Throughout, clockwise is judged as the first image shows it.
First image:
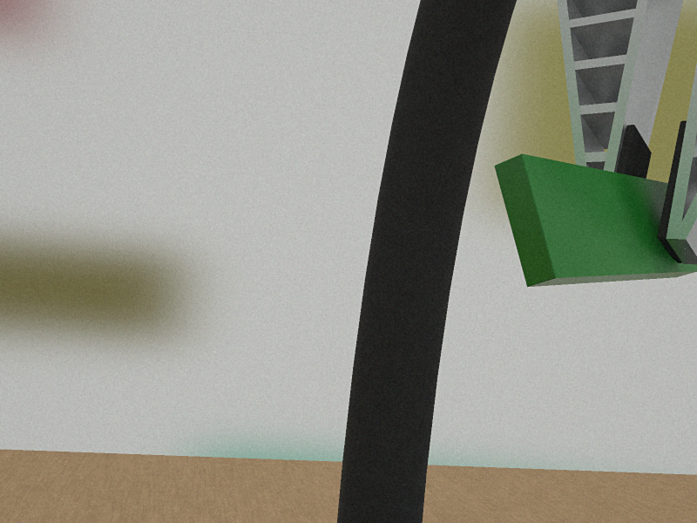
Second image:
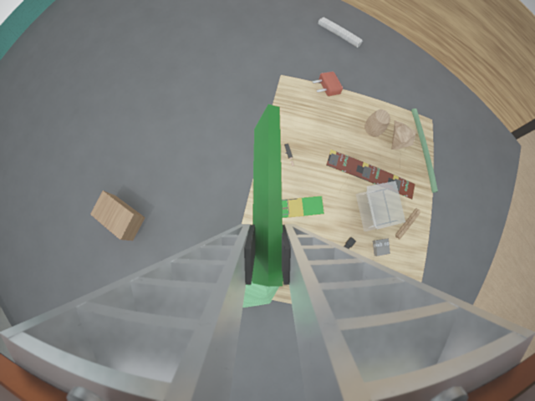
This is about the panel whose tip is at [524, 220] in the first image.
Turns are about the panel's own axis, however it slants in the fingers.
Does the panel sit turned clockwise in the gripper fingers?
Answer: No
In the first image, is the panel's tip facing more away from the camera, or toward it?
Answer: Toward
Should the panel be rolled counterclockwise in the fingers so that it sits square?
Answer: No
